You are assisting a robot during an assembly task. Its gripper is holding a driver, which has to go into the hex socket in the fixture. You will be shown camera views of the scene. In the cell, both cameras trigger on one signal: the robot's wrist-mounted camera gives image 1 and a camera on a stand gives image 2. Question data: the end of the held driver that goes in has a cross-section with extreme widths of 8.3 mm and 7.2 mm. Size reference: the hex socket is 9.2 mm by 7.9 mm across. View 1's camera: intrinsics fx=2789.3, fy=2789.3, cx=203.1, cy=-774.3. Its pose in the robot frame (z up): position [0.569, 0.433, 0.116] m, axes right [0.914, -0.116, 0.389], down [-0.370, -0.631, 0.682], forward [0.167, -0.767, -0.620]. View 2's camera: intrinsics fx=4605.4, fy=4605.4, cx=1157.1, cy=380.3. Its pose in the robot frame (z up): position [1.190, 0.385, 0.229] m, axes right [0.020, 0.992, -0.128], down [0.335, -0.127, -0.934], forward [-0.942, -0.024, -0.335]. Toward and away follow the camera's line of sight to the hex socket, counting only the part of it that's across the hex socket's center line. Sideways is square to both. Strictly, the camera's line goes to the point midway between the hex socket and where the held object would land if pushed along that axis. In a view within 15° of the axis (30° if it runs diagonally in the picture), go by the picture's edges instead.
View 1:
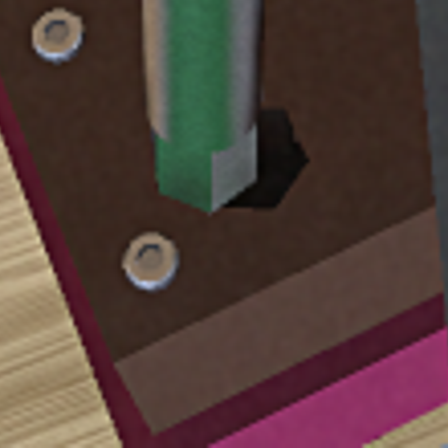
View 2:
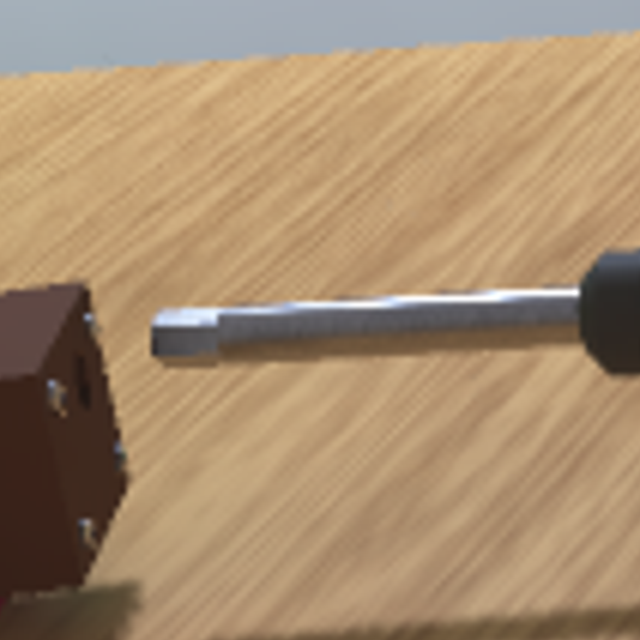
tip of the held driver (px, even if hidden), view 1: (203, 162)
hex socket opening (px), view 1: (250, 157)
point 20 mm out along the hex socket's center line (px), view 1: (214, 56)
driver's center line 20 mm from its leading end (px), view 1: (203, 30)
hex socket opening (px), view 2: (82, 379)
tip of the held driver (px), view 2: (158, 340)
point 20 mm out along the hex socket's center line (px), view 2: (224, 360)
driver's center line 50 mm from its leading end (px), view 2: (504, 320)
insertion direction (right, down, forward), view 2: [-0.99, 0.14, -0.01]
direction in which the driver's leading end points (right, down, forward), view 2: [-0.99, 0.05, 0.14]
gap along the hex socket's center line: 10.8 mm
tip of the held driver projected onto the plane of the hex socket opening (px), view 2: (82, 351)
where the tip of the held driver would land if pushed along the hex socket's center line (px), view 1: (223, 212)
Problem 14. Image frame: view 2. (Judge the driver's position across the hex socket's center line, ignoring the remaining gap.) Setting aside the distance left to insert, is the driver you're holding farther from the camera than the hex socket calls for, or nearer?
Farther
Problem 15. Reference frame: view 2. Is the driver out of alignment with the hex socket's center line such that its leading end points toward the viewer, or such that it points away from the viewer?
away
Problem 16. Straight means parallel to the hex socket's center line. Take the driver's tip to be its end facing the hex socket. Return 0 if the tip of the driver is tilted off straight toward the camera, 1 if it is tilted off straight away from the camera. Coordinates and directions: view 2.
1
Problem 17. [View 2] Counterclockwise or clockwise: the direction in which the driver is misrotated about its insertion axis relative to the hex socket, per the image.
clockwise
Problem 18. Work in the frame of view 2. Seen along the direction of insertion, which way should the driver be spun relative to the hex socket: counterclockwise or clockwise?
It should be spun counterclockwise.
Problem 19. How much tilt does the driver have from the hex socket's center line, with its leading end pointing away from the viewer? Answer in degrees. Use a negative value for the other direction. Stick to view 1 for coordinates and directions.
-2.1
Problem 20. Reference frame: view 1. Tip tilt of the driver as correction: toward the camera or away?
As correction, the tip should be tilted 2.1° away from the camera.
